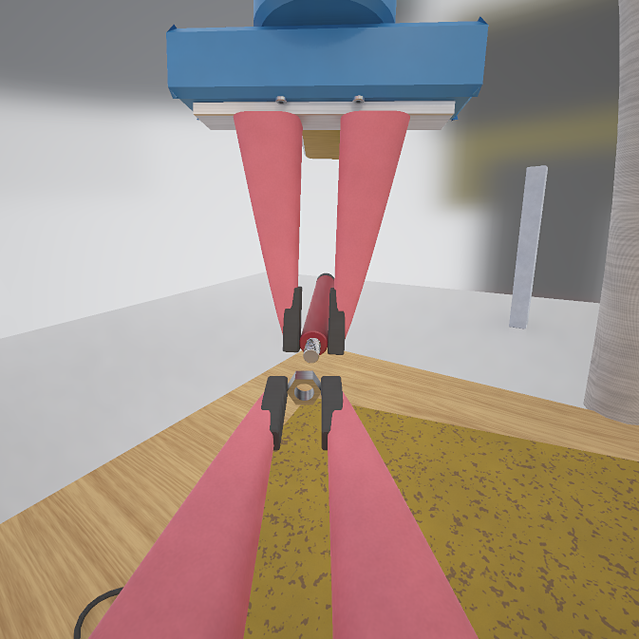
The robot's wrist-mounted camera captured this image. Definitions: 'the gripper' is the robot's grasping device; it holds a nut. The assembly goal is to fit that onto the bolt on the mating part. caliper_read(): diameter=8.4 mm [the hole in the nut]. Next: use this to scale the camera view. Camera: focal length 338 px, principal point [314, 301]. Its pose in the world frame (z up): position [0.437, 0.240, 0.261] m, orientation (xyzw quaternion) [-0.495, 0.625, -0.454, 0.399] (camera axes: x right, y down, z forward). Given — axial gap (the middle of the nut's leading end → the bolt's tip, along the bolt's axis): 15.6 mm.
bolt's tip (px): [310, 356]
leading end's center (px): [304, 383]
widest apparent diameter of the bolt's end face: 16 px
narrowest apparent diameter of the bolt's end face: 14 px
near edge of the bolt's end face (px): [312, 349]
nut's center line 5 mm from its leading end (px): [304, 389]
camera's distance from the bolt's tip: 16.4 cm
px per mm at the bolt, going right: 2.1
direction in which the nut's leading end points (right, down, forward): [0.01, -0.35, 0.94]
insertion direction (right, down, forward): [0.09, -0.36, 0.93]
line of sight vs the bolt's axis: 31°
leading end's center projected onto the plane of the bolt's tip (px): [308, 364]
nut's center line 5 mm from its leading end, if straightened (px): [303, 389]
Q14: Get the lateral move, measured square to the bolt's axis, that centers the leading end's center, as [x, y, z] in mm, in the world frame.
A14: [-0.8, -1.2, 4.2]
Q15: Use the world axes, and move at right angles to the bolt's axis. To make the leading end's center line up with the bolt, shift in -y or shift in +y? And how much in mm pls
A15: -y, 1.2 mm
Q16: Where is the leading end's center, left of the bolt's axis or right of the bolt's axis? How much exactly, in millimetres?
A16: left, 0.3 mm
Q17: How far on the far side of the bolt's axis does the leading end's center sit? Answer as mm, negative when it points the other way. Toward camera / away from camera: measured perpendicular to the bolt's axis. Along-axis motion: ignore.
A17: 4.4
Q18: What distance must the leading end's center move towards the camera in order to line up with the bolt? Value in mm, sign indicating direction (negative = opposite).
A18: 4.4
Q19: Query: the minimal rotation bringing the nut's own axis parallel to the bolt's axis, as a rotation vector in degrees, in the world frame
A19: [0, 0, -5]
